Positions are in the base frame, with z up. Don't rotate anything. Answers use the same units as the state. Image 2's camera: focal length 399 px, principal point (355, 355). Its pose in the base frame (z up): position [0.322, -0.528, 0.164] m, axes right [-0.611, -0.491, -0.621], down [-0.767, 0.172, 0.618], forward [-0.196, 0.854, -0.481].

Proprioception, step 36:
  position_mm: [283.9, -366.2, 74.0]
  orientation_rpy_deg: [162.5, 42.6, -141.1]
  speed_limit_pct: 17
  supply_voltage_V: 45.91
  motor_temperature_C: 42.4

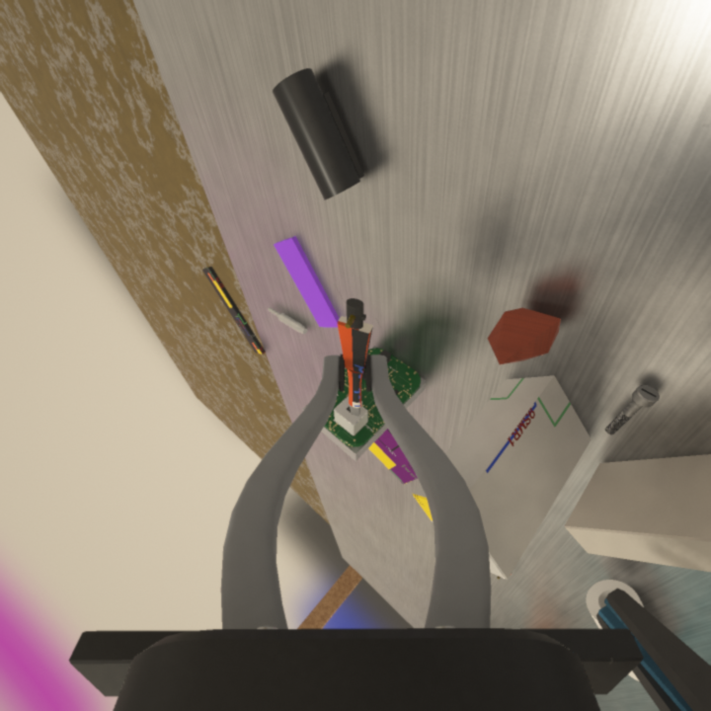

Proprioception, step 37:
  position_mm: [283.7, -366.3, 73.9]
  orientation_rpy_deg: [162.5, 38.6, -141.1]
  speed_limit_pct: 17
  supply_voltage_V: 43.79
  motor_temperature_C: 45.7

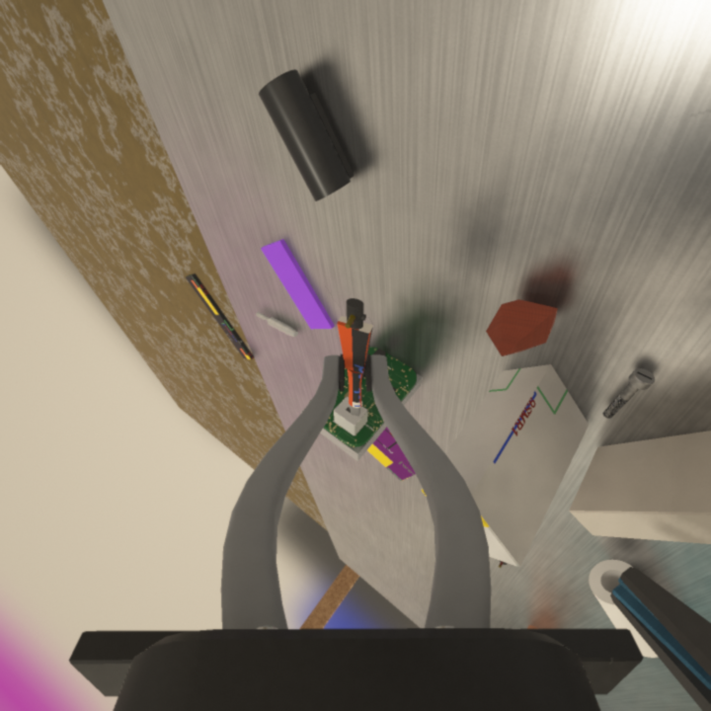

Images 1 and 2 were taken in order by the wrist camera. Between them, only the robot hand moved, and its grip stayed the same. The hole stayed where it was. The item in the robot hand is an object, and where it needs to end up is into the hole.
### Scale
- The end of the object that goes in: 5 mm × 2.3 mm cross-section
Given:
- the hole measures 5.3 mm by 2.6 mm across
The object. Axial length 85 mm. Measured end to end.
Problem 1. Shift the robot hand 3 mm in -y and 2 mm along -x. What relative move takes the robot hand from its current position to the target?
[-2.0, -3.0, 0.0]
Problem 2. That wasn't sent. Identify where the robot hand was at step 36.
[283.9, -366.2, 74.0]
